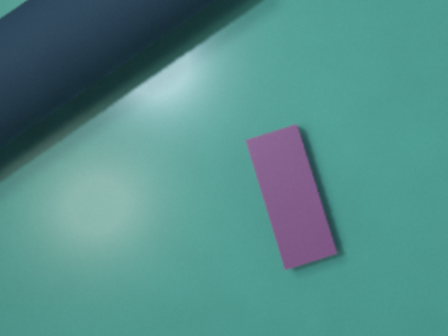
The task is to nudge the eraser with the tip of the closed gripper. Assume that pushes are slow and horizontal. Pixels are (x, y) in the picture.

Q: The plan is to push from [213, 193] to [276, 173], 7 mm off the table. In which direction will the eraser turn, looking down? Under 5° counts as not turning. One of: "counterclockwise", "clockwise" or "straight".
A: clockwise
